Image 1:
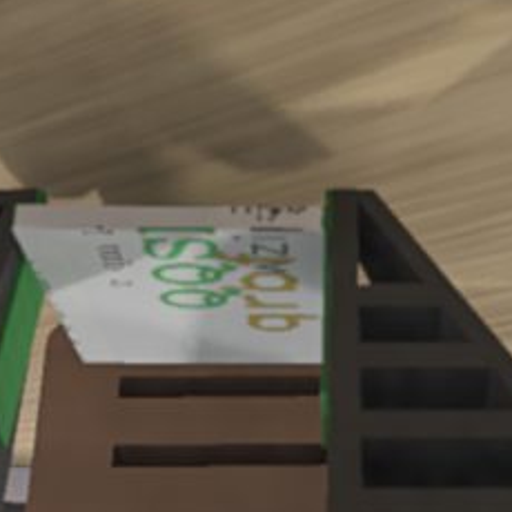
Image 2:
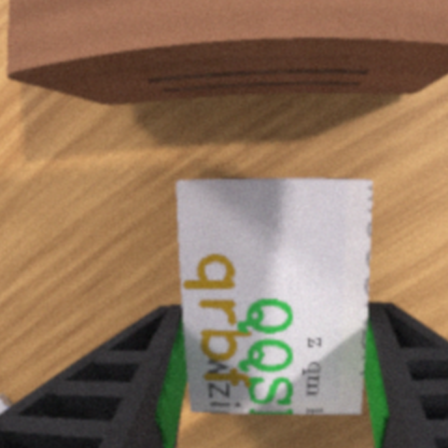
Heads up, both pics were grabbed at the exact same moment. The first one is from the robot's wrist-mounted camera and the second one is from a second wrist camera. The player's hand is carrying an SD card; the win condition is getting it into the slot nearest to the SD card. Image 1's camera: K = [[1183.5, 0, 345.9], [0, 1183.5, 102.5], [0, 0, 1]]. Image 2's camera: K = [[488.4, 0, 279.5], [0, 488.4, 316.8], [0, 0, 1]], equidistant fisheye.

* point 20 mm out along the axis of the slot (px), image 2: [263, 243]
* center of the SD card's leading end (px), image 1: [204, 353]
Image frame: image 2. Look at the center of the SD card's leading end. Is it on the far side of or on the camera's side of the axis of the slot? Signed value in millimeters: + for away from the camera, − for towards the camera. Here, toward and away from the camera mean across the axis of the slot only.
0
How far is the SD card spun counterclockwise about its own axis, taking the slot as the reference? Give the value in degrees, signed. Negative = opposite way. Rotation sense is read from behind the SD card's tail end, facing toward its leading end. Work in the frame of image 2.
-1
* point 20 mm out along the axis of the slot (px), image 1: [211, 325]
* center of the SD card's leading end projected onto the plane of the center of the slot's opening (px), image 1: [215, 387]
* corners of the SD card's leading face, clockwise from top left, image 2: [176, 180], [180, 180], [369, 179], [372, 179]
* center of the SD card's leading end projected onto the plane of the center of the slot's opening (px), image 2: [272, 83]
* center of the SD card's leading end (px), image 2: [274, 178]
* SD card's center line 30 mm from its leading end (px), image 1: [171, 227]
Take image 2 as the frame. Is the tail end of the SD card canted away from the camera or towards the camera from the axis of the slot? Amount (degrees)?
away, 1 deg
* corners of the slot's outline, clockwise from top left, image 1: [119, 376], [340, 374], [340, 396], [117, 398]
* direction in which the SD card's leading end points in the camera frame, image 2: [0.00, -0.95, -0.31]
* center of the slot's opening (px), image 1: [229, 386]
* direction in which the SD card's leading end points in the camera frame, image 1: [-0.02, 0.51, 0.86]
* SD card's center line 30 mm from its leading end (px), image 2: [275, 398]
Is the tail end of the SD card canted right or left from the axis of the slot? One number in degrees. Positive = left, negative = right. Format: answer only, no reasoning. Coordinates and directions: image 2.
+1
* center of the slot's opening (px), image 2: [259, 84]
